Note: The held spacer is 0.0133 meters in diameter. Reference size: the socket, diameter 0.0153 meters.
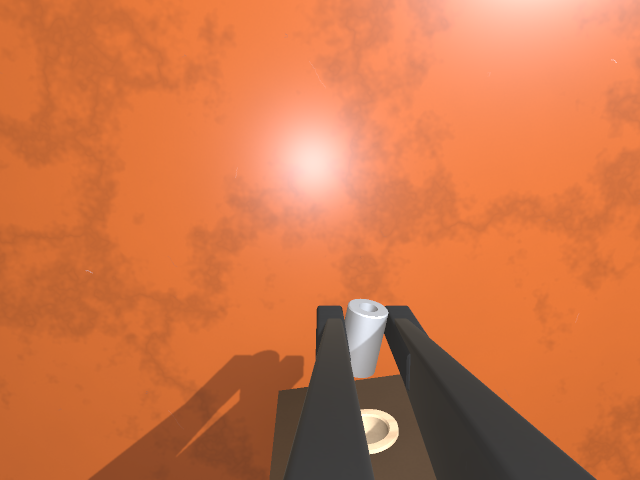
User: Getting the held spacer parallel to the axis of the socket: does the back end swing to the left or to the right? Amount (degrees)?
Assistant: left, 16.9°

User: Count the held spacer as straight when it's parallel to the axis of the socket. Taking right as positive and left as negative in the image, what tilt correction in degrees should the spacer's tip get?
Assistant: 16.9°

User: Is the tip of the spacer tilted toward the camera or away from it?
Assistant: away

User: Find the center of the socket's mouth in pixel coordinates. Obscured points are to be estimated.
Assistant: (365, 428)

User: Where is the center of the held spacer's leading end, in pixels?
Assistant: (355, 365)

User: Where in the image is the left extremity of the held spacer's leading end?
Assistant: (336, 362)

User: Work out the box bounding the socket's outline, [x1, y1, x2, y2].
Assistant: [343, 414, 387, 443]

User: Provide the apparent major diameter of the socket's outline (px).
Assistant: 44 px

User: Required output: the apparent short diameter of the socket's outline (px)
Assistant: 28 px

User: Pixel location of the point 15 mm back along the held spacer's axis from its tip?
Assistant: (364, 326)

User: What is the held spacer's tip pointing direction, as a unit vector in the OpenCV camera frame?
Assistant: [-0.17, 0.94, 0.29]

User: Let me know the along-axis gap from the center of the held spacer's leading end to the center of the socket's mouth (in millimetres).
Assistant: 24.2 mm

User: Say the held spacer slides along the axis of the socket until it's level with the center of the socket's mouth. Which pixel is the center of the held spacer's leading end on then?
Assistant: (363, 429)
